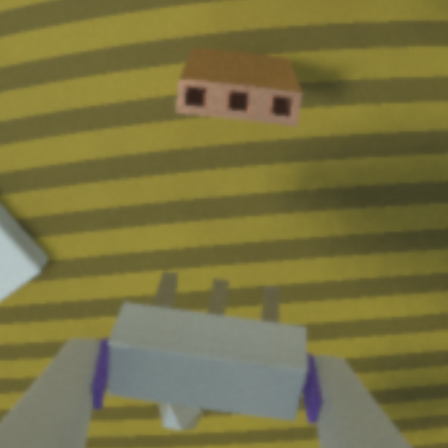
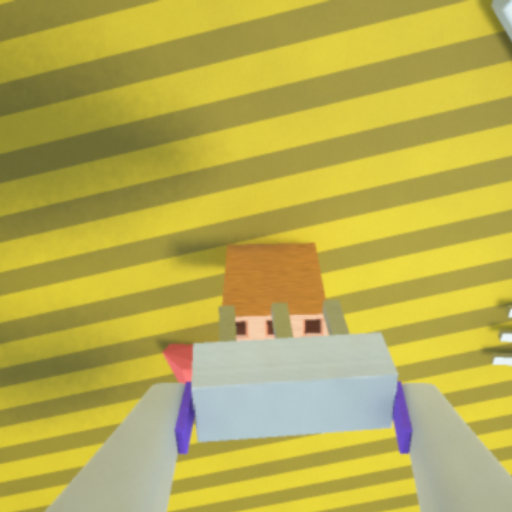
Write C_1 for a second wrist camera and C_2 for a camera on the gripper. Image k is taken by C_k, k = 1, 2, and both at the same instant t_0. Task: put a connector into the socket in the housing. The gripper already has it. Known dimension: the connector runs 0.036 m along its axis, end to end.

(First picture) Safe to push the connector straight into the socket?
Not yet. Swing the connector's tail end 3° to the right, pivoting on its leading end. Shift the connector 2.2 mm to the right and 33.0 mm toward the viewer. Then guide it straight in.
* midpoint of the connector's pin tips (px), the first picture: (220, 285)
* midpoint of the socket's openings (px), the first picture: (238, 102)
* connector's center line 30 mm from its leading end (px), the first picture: (207, 365)
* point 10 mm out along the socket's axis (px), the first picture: (238, 111)
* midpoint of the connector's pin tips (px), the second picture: (279, 309)
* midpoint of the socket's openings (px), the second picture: (275, 328)
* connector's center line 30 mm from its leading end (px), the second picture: (293, 390)
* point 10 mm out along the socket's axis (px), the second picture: (276, 346)
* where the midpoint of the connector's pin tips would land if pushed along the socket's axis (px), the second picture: (274, 232)
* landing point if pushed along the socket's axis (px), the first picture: (225, 209)
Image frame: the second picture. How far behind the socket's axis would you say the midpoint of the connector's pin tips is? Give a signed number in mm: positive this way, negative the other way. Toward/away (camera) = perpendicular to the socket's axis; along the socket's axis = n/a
-33.0
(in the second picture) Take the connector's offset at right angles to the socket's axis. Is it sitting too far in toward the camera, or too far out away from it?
Too far in toward the camera
